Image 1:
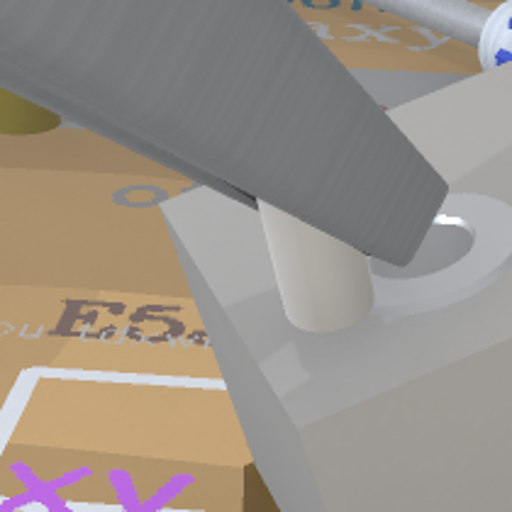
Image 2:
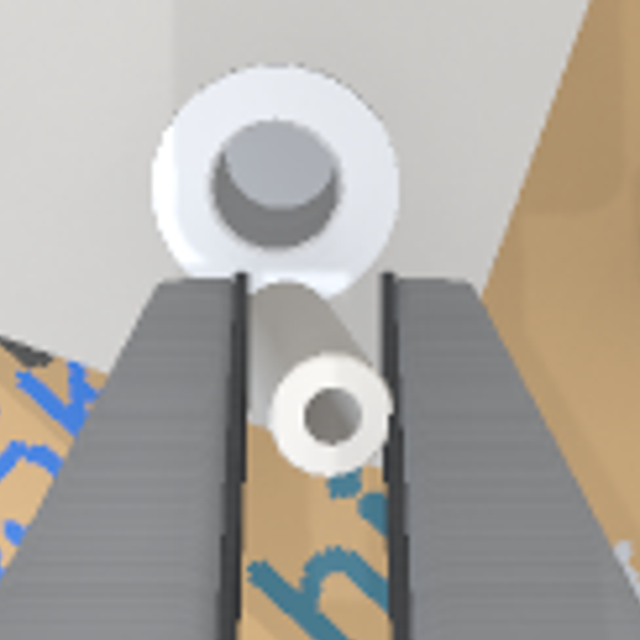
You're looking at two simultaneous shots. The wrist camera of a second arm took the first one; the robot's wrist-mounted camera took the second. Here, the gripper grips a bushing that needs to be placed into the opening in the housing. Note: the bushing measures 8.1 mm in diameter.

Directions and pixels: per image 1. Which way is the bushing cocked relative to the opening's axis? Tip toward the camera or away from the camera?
away
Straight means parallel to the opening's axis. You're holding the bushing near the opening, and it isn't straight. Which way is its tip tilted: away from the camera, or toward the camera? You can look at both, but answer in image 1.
away
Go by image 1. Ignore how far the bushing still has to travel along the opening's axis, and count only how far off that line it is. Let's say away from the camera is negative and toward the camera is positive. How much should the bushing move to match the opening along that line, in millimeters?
-6.4 mm
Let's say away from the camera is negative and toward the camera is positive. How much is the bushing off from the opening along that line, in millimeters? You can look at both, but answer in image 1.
+6.4 mm
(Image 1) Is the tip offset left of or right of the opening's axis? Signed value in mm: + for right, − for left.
-9.2
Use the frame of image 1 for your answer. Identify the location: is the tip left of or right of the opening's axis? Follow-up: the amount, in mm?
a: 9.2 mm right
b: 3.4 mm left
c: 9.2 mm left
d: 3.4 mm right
c
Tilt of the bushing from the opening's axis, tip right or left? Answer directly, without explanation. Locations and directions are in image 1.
left
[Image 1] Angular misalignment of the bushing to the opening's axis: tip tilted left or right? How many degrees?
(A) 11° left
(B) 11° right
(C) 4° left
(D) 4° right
C
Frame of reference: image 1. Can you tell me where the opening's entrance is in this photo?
(419, 247)
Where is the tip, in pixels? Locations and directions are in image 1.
(329, 302)
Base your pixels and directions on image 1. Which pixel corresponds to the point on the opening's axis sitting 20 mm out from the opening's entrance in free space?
(364, 51)
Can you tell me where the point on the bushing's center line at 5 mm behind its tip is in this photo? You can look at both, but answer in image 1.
(319, 258)
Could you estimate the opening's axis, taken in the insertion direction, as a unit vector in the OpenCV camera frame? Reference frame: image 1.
[0.27, 0.81, 0.53]
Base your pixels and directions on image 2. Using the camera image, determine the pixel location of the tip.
(284, 332)
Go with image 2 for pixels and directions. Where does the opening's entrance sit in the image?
(276, 187)
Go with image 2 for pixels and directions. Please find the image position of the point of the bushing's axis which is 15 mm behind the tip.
(314, 384)
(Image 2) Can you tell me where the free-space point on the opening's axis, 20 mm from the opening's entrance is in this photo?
(269, 233)
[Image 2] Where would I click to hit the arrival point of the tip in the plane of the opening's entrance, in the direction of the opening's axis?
(284, 330)
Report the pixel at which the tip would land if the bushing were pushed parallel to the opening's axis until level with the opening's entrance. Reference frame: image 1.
(332, 309)
